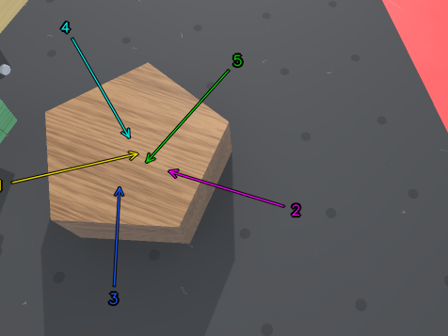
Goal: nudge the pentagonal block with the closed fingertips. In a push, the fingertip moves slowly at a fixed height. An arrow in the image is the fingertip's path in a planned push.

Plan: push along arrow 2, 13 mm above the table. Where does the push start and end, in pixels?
From (283, 206) to (169, 171)

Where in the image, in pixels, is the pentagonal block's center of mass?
(140, 158)

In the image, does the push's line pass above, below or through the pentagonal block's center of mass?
Through it

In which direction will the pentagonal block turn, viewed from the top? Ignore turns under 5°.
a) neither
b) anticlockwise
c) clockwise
a
